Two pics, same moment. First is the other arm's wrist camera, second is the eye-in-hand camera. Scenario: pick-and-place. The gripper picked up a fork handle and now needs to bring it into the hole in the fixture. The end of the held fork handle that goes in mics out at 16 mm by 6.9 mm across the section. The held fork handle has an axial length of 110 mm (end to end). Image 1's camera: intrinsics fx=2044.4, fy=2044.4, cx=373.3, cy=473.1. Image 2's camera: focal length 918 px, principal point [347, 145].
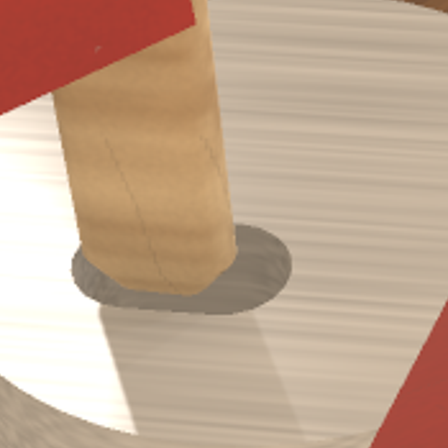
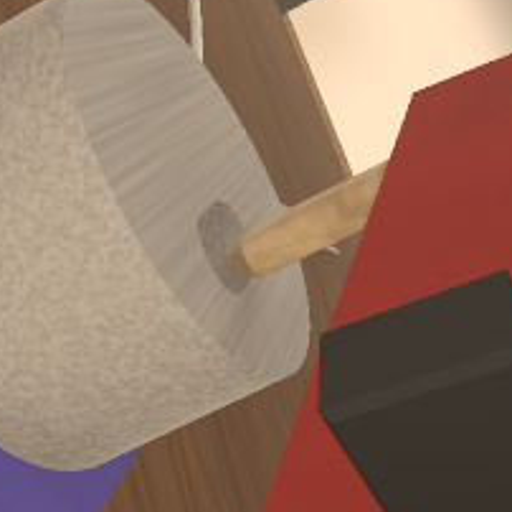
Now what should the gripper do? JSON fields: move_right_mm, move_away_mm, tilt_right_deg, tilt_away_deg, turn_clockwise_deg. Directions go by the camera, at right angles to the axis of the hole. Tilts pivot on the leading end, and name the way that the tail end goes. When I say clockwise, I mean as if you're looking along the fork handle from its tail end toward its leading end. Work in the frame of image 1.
{"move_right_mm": 2.0, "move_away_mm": 2.3, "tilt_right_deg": 0, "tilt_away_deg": 0, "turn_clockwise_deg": -3}
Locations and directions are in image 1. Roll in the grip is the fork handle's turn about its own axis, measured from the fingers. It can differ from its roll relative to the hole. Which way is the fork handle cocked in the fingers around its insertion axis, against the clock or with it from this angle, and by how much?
With the clock, 23°
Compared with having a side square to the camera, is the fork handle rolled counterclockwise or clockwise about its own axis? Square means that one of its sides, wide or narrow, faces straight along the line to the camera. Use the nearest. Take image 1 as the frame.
clockwise
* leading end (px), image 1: [163, 278]
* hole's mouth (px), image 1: [181, 265]
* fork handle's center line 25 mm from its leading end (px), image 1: [132, 81]
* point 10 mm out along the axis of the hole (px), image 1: [170, 190]
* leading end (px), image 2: [238, 261]
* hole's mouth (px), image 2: [228, 245]
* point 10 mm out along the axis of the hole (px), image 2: [281, 219]
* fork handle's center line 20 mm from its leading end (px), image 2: [345, 208]
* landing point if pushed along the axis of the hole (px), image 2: [235, 262]
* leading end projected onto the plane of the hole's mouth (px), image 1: [164, 282]
